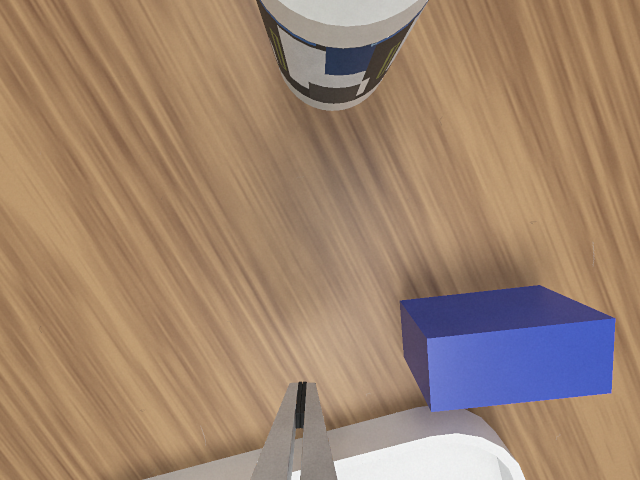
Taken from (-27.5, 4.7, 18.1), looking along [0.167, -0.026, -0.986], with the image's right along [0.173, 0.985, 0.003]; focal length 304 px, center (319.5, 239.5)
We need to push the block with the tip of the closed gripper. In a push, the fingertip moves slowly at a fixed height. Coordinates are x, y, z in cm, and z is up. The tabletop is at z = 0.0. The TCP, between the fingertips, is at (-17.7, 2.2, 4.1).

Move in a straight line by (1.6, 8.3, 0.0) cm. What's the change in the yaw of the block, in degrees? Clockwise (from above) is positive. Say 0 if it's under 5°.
-12
